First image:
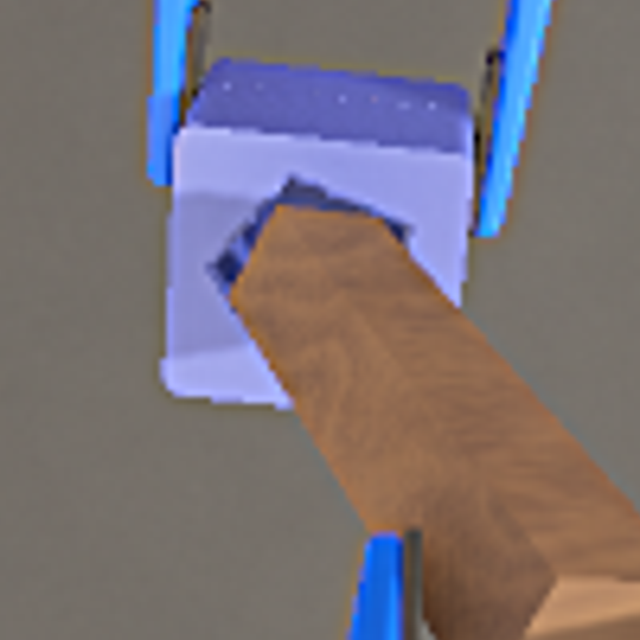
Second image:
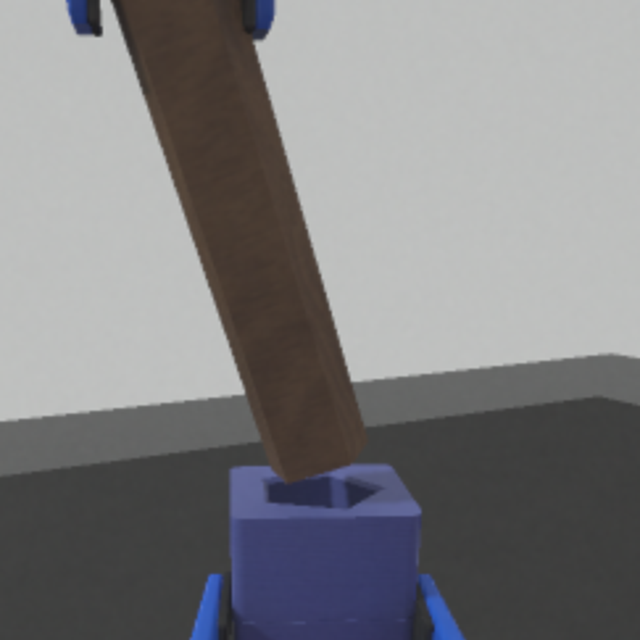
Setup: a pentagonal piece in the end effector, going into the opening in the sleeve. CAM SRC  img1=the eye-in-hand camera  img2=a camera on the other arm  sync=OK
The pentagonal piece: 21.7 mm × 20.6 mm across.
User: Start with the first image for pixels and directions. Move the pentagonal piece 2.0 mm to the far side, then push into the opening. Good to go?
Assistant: Not yet. Swing the pentagonal piece's tail end 17.9° left, pivoting on its tip. Roll it 11.6° clockwise, as seen from its tail end. Then make that move, and slide it straight in.
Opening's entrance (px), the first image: (315, 278)
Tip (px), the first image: (314, 280)
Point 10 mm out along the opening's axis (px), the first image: (310, 304)
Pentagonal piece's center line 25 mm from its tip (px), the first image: (368, 354)
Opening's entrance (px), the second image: (318, 488)
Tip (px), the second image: (319, 460)
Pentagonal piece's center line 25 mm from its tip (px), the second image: (282, 345)
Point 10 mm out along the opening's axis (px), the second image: (319, 443)
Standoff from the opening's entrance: 6.9 mm
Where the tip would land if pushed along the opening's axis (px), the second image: (318, 491)
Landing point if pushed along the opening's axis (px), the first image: (317, 263)

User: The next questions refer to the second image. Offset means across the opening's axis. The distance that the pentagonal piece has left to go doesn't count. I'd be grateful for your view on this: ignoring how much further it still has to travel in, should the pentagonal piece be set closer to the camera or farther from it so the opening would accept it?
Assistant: farther
